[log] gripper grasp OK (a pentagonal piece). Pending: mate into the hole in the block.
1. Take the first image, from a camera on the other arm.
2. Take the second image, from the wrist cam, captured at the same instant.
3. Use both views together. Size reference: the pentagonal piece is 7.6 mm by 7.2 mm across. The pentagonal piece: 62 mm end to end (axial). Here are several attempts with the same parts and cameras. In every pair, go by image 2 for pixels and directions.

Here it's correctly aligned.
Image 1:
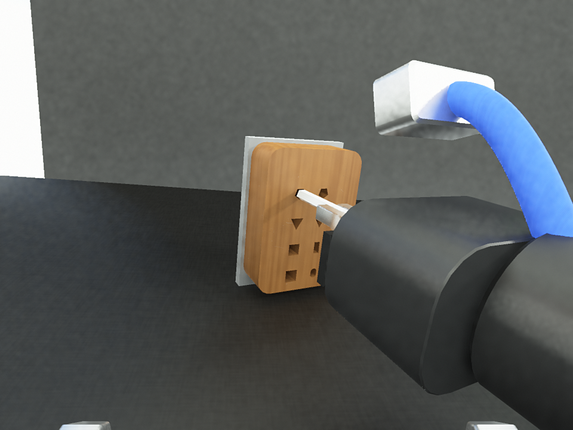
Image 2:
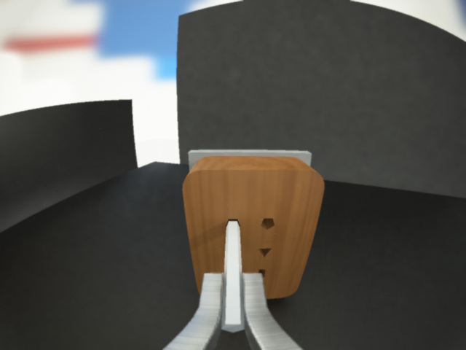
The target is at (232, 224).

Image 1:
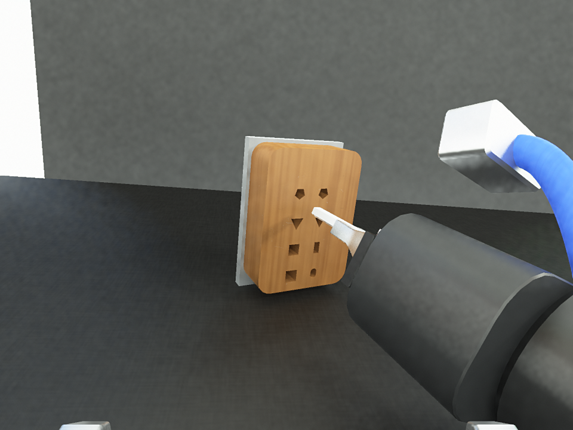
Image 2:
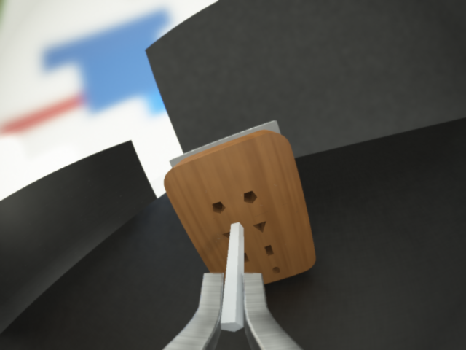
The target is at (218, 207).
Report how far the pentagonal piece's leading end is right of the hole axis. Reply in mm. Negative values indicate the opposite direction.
11.8

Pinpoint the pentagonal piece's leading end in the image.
(236, 227)

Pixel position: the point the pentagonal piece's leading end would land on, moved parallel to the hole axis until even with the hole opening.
(236, 217)
